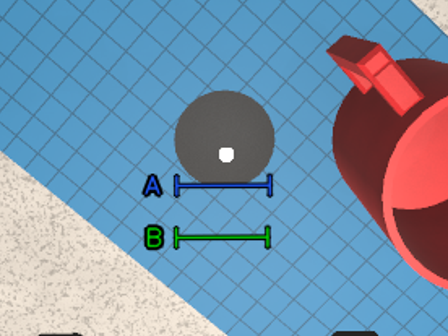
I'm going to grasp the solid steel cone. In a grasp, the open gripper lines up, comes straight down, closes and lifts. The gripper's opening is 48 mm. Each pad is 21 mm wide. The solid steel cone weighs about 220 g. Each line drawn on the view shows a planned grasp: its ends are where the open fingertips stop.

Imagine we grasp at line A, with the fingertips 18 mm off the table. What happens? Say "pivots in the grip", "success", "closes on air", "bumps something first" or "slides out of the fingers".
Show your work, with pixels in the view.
Open fingertips: [176, 185] and [269, 185]
Way in: clear.
The fingers overlap it by 7 mm from their tips.
They meet a corner or a slope.
That's too steep for friction to hold.
Answer: slides out of the fingers
